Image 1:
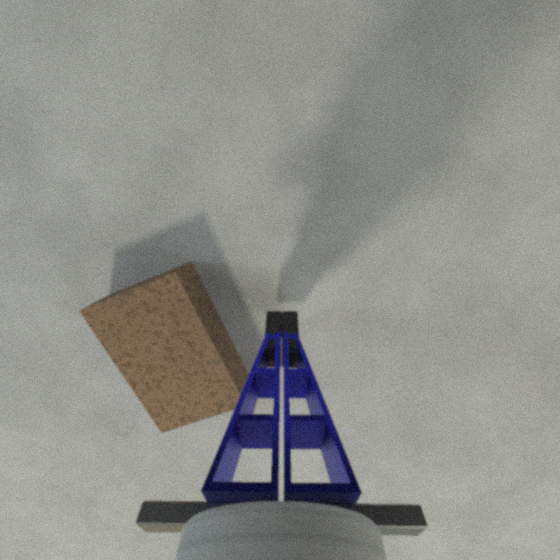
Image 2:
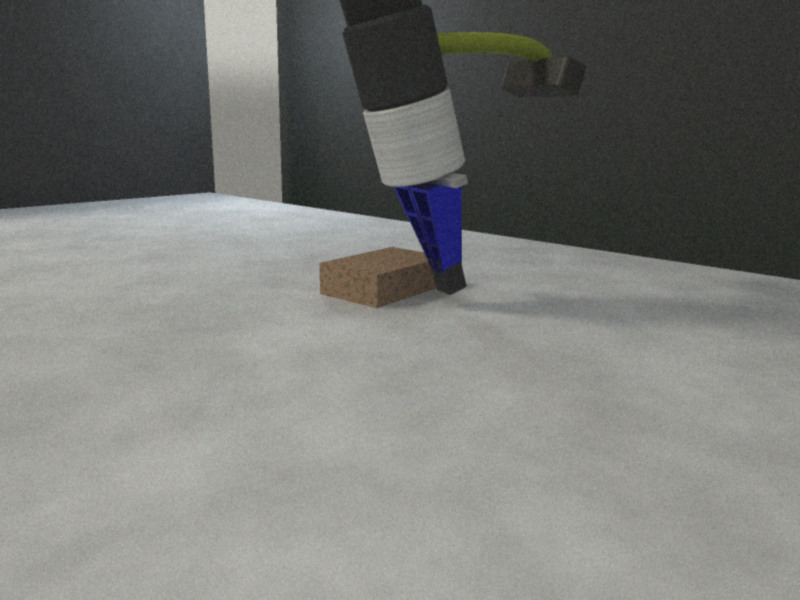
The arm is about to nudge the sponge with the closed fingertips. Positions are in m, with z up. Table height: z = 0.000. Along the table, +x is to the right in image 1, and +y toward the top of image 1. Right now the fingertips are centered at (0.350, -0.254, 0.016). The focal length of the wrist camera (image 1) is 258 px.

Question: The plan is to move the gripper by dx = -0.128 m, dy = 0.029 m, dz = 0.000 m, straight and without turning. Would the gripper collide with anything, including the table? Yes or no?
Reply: Yes

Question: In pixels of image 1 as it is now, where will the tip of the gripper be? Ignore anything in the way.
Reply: (66, 275)

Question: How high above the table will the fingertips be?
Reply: 0.016 m
